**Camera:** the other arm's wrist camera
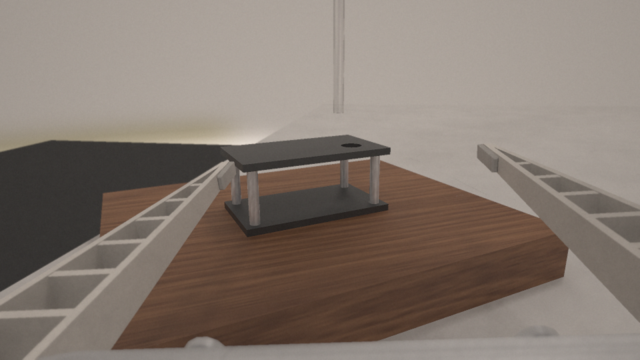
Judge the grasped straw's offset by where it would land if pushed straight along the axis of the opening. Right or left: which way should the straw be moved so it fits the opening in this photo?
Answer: right
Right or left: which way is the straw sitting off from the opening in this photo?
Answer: left
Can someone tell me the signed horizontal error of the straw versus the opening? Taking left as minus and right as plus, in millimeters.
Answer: -6.7 mm
